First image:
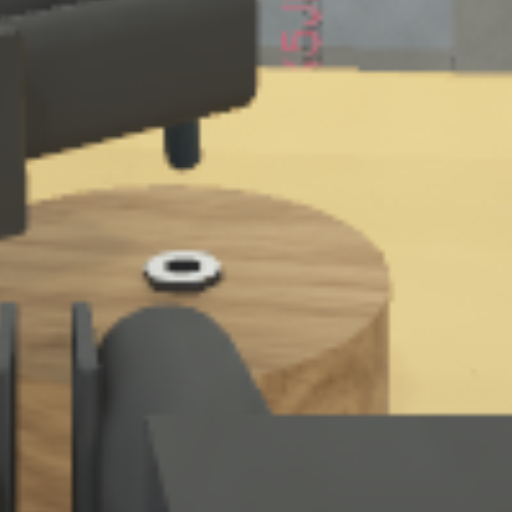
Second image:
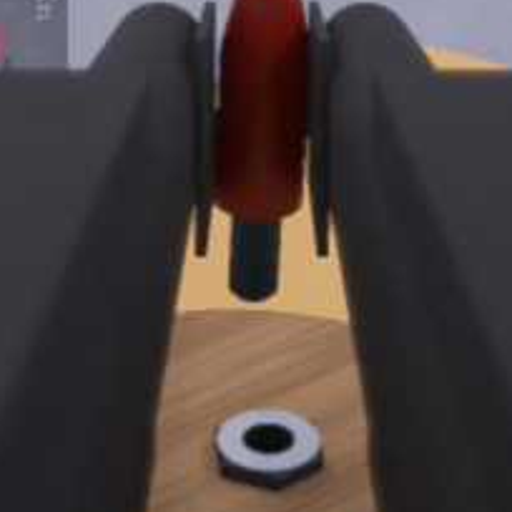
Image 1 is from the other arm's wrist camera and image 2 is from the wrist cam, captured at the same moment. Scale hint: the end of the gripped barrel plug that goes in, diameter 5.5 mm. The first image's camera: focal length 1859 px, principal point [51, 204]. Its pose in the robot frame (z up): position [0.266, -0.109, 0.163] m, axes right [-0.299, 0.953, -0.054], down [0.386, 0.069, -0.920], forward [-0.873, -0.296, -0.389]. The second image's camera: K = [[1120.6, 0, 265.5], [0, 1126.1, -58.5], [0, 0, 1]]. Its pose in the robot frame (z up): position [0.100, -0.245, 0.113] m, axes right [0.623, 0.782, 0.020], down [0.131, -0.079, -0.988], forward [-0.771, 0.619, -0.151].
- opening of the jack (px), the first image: [182, 266]
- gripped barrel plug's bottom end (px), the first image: [183, 165]
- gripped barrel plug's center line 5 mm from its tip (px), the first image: [181, 135]
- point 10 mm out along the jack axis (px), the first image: [180, 206]
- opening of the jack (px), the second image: [268, 439]
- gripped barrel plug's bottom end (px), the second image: [252, 293]
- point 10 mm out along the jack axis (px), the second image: [270, 352]
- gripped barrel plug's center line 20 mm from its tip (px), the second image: [261, 119]
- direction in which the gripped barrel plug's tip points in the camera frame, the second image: [-0.05, 0.97, 0.22]
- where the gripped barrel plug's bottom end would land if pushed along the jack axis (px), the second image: [250, 426]
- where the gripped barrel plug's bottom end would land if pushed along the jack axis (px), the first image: [186, 258]
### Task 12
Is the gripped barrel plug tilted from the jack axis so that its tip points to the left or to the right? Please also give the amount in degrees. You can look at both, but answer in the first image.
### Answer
right, 2 deg
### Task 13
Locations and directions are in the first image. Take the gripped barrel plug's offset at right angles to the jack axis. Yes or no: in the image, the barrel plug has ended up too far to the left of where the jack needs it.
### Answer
No
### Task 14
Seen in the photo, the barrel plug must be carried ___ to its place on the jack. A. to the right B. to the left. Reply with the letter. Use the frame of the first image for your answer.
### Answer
B
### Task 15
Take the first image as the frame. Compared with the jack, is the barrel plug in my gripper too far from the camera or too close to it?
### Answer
It's too far from the camera.
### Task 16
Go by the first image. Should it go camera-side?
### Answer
Yes.
